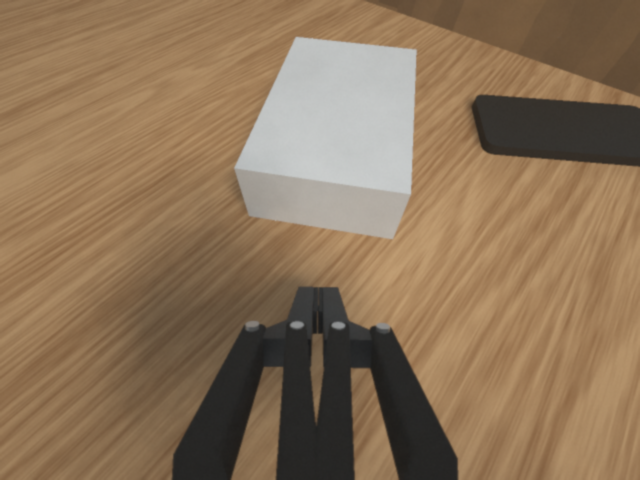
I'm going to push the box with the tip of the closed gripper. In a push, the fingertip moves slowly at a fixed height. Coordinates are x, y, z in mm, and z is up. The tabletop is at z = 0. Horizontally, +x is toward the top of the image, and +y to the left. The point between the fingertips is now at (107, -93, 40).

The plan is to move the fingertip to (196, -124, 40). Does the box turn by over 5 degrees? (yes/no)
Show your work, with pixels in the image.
The push goes from (318, 296) to (367, 166).
In the image, it goes mostly up.
The center of mass is at (338, 126). Projected to the push's height, it's at (340, 109).
The push's line passes right of the center of mass.
Pushing up, right of the center of mass, turns it counterclockwise.
Answer: yes

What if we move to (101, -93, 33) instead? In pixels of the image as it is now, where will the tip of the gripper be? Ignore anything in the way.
(318, 313)

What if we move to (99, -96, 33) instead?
(324, 317)

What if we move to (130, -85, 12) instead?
(304, 277)

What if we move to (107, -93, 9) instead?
(317, 317)
